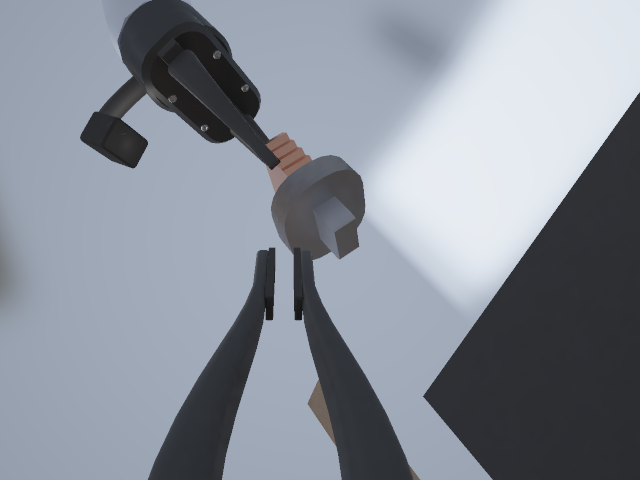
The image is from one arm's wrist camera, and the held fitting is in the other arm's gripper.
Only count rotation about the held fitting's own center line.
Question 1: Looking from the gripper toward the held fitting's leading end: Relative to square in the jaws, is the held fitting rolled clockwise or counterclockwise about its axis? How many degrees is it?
Counterclockwise, 19 deg
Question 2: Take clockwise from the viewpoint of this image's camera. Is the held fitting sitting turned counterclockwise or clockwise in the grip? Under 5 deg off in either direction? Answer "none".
Clockwise
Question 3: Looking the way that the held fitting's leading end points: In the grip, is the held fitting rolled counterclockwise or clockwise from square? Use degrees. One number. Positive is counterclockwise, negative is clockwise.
19
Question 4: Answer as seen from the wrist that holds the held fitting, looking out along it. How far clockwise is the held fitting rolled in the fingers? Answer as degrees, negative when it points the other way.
-19
